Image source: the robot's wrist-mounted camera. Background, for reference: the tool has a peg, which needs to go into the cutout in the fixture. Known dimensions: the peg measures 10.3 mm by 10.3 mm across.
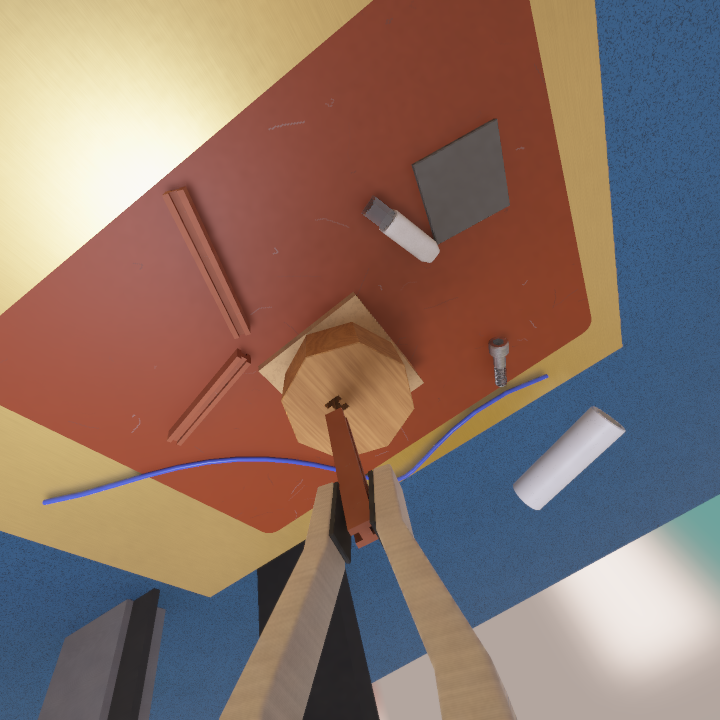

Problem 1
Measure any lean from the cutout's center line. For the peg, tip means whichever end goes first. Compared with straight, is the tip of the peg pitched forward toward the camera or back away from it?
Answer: The tip is pitched back away from the camera.
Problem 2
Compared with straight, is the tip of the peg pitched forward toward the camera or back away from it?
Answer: The tip is pitched back away from the camera.
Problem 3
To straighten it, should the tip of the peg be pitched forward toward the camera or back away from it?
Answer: The tip should be pitched forward toward the camera.
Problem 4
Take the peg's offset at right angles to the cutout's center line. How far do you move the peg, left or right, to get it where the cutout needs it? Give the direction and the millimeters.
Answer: 0.9 mm right
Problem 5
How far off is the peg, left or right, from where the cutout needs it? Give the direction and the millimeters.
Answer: 0.9 mm left
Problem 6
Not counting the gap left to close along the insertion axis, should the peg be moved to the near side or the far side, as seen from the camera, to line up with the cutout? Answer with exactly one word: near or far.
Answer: near
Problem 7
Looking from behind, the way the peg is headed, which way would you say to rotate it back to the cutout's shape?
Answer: Counterclockwise.
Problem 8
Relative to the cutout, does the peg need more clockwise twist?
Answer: No.
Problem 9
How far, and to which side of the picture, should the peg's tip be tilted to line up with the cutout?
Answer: 4° to the right
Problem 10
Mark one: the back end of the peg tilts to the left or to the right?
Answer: right
